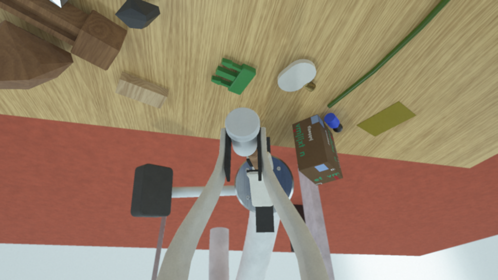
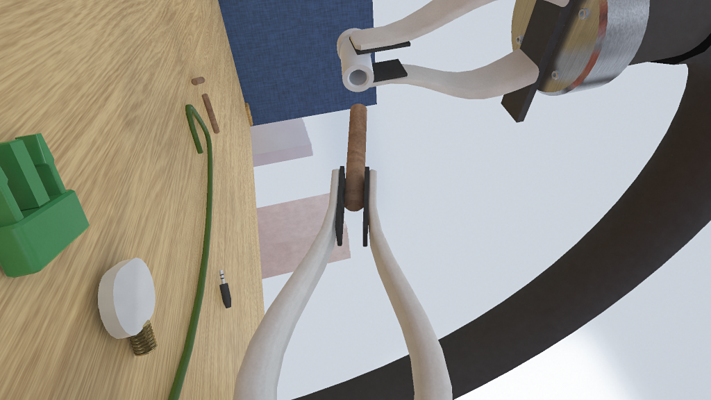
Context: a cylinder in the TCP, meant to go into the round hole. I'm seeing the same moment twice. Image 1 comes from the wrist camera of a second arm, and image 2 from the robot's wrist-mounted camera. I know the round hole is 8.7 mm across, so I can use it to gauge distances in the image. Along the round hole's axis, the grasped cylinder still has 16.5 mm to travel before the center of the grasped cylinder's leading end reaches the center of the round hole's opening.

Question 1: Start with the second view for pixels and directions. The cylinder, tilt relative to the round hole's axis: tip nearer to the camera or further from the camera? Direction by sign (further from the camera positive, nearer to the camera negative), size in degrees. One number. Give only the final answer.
-4.6

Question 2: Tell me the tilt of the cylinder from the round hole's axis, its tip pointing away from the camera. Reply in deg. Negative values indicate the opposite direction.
-4.6

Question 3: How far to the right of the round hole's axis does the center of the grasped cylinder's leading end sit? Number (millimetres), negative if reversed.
-1.5

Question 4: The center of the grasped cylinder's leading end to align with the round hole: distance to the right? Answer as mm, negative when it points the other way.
1.5

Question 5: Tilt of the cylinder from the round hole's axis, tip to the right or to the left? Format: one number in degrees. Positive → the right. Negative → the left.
6.8

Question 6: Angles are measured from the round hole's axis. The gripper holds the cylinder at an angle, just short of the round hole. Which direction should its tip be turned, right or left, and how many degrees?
Left, 6.8 degrees

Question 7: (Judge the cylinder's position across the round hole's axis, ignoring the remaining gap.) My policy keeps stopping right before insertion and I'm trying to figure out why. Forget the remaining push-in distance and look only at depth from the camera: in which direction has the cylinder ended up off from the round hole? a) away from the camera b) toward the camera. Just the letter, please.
a

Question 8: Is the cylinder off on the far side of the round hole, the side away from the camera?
Yes

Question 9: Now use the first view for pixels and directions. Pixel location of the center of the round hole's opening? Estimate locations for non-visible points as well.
[244, 144]

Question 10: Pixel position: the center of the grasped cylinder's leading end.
[252, 152]

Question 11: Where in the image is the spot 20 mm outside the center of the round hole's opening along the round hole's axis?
[246, 155]

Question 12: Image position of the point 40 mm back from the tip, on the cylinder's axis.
[257, 164]

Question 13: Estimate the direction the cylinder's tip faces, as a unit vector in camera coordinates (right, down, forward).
[-0.11, -0.29, -0.95]

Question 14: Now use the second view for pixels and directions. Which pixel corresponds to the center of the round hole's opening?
[358, 78]

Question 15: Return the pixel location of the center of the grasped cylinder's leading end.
[358, 108]

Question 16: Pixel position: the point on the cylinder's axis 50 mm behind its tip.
[354, 197]

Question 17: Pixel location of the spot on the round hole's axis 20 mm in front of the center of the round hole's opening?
[361, 104]

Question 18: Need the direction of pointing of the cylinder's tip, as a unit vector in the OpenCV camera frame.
[0.04, -0.84, 0.54]

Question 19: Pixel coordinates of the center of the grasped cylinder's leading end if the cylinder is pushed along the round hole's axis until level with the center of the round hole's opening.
[356, 87]

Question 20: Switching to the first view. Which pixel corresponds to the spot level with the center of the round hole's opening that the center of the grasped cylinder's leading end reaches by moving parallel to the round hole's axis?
[252, 143]
